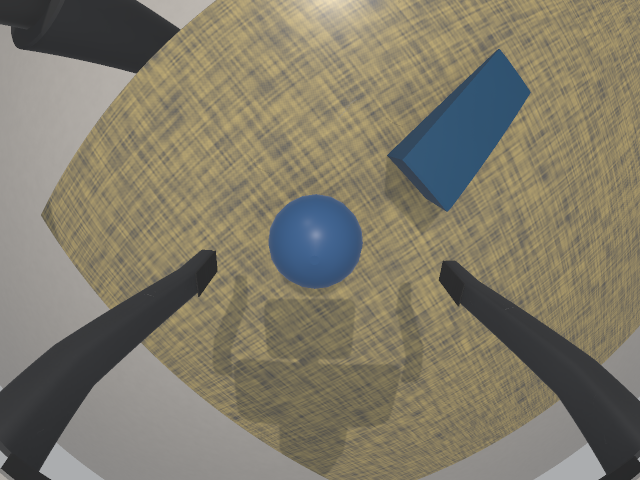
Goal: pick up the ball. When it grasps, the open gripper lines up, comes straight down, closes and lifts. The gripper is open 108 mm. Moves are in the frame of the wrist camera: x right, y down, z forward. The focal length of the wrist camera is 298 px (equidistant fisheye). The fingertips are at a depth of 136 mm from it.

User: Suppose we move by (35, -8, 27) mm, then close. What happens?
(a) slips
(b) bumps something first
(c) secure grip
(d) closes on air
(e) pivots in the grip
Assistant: b
